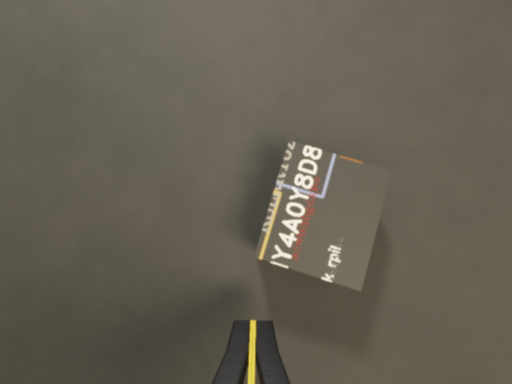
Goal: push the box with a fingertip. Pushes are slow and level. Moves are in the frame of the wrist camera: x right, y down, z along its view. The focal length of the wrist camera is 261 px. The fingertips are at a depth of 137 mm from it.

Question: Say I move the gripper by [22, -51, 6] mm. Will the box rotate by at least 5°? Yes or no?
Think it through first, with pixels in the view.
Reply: The push goes from [253, 326] to [293, 227].
In the view, it goes mostly up.
The center of mass is at [316, 214]. Projected to the push's height, it's at [320, 213].
The push's line passes left of the center of mass.
Pushing up, left of the center of mass, turns it clockwise.
Answer: Yes

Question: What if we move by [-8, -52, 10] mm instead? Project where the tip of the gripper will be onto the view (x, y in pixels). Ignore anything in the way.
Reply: [240, 224]
